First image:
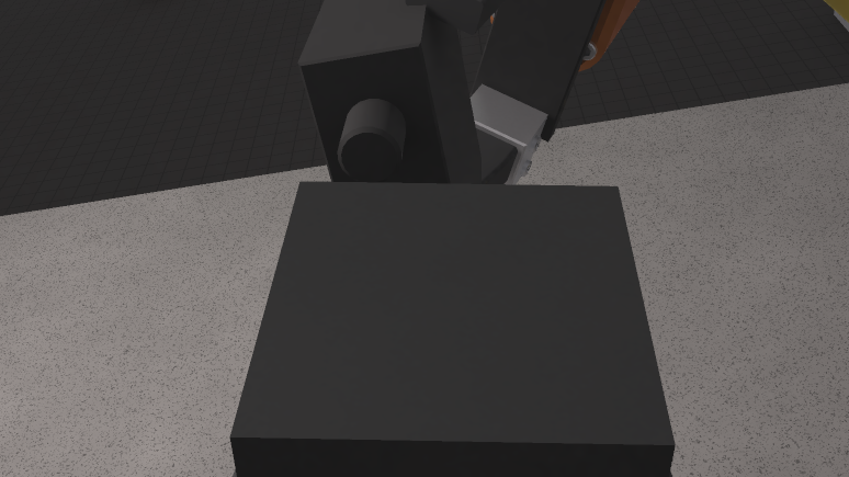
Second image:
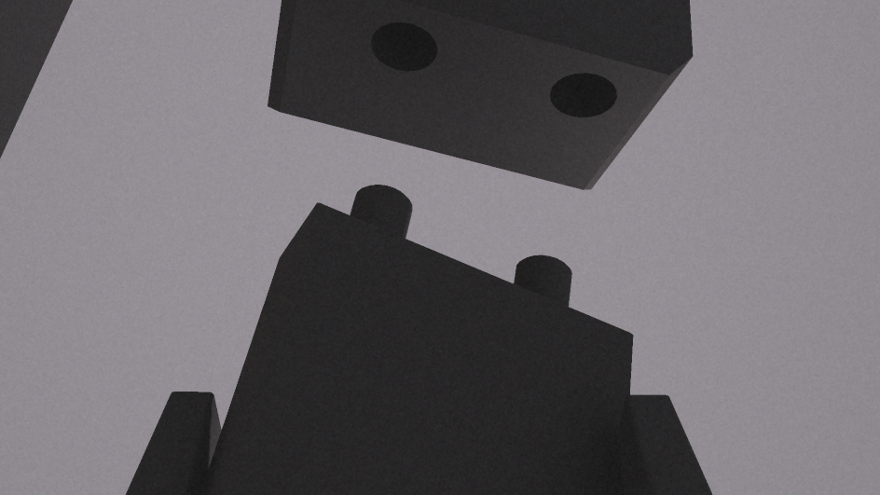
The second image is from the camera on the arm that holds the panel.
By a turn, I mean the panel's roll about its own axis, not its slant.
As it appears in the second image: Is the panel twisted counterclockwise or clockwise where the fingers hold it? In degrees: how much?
25° clockwise

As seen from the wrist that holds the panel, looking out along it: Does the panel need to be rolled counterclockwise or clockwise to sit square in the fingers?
Counterclockwise

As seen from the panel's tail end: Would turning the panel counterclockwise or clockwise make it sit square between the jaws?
Counterclockwise
